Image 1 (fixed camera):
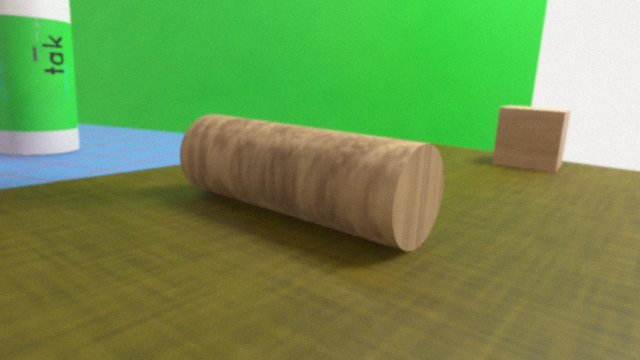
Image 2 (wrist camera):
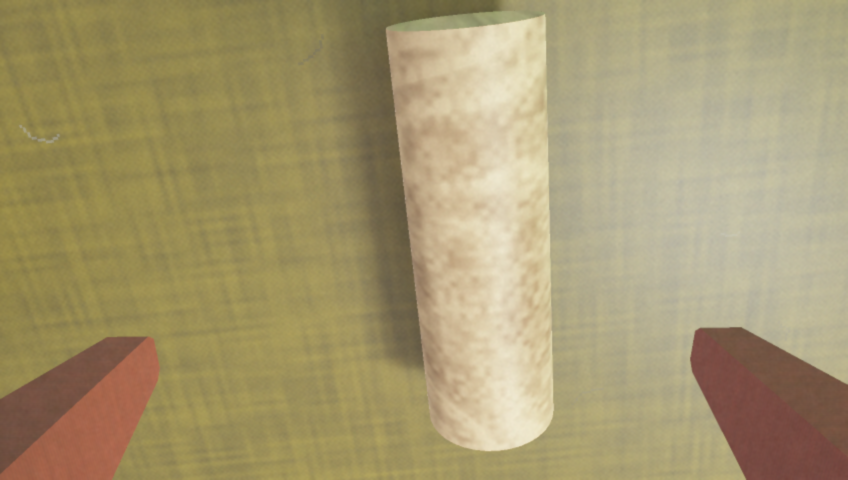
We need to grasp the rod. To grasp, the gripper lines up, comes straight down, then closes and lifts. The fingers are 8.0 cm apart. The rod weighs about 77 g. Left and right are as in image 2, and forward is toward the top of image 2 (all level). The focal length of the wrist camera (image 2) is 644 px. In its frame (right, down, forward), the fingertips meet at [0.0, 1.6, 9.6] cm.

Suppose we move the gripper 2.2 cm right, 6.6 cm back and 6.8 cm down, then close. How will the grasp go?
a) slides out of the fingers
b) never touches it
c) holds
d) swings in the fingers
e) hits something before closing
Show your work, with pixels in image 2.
Open fingertips: [359, 415] and [637, 411]
Their height above the table: 3.0 cm
Way in: clear.
The fingers overlap it by 0.7 cm from their tips.
They meet a corner or a slope.
That's too steep for friction to hold.
Answer: a

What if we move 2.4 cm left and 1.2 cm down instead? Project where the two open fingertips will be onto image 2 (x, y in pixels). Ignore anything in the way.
[42, 313] and [522, 305]

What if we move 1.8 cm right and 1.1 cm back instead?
[283, 412] and [795, 404]

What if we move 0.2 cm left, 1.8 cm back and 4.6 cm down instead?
[236, 307] and [589, 302]

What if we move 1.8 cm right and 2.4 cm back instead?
[289, 479] and [775, 471]
